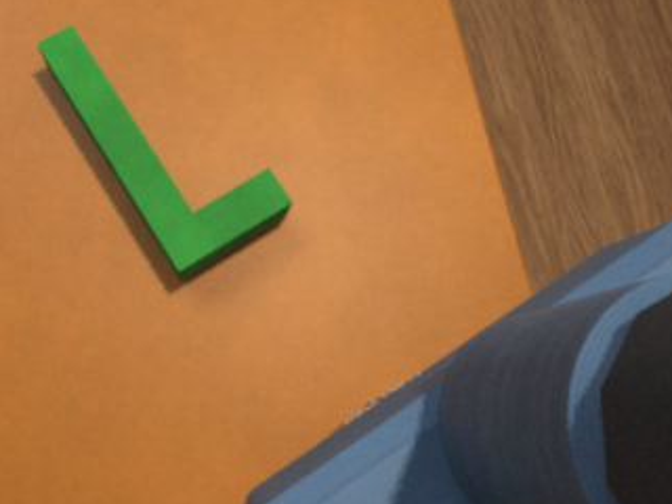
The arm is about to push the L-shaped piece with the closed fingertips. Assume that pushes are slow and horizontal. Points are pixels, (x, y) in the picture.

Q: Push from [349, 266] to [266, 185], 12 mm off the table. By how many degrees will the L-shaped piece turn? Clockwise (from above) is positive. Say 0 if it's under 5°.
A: -6
